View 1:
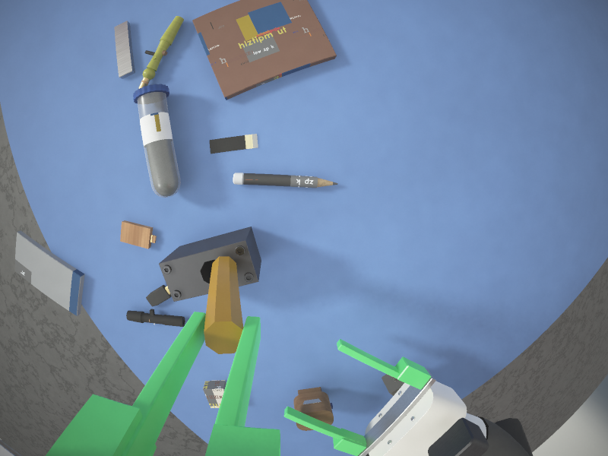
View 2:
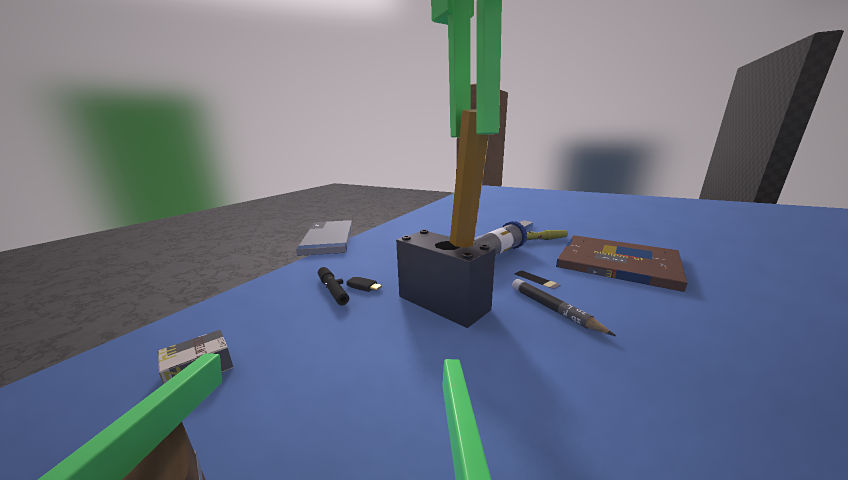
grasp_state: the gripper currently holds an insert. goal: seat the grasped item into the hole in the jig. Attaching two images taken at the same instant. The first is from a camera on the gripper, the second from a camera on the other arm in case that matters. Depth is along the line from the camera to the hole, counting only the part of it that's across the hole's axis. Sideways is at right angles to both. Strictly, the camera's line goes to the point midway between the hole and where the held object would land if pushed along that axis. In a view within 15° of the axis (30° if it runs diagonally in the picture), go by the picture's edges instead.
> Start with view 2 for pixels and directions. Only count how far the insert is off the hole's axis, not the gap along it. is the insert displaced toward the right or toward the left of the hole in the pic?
toward the right
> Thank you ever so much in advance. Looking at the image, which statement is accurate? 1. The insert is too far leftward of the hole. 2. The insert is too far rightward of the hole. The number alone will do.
2
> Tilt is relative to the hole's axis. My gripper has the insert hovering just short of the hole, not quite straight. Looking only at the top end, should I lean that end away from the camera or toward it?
Away from the camera.
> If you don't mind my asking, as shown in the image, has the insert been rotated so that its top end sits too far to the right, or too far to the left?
Its top end sits 4.6° too far to the right.
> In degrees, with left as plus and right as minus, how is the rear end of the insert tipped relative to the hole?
-4.6°
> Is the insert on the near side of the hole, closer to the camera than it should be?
Yes
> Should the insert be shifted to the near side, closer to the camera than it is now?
No
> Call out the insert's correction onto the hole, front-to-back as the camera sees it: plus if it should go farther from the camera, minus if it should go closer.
+3.7 mm
